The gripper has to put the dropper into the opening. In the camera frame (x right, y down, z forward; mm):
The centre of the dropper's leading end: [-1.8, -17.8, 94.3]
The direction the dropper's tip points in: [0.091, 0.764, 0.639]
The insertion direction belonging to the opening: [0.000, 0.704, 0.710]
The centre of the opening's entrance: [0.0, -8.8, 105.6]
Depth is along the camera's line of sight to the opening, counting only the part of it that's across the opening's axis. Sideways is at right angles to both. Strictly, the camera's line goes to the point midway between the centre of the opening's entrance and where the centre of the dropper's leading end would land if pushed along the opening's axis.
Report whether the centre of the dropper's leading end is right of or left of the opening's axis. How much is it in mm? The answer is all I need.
left, 1.8 mm
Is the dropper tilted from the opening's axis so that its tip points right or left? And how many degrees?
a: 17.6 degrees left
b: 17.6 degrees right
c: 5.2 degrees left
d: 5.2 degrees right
d
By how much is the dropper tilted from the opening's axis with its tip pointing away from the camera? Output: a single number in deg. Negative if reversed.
-5.4
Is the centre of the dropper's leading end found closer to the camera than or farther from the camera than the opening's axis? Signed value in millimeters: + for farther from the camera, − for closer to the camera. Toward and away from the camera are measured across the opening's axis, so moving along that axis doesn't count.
-1.5
